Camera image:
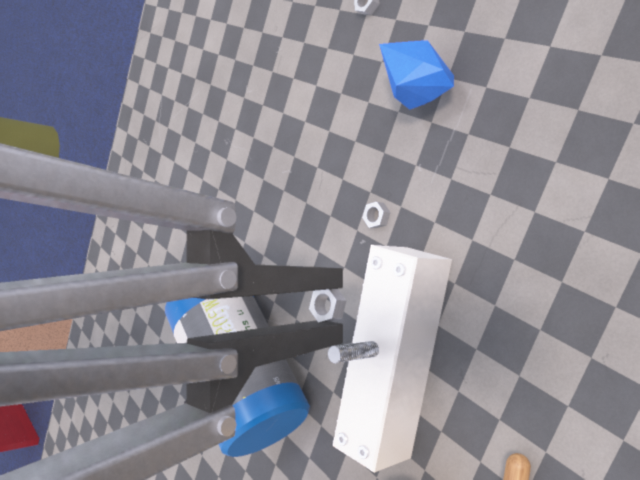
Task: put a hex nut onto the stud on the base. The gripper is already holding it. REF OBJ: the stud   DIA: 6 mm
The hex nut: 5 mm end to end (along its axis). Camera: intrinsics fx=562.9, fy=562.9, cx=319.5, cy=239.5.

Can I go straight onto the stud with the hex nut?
Not yet. Tilt the hex nut's rear end 3.5° toward the bottom of the picture and 3.4° further from the camera, pivoting on its leading end. Shift the hex nut 15.6 mm toward the bottom of the picture and 14.1 mm further from the camera. Then push it straight on.
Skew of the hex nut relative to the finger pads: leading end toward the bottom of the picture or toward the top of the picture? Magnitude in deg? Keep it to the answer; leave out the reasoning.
down, 6.9°
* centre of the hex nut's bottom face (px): (333, 305)
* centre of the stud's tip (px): (333, 354)
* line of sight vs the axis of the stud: 43.6°
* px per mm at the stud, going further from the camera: 2.2
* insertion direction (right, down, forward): [0.70, 0.05, 0.71]
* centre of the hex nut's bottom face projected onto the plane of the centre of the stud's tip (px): (360, 303)
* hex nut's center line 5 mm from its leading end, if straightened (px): (322, 305)
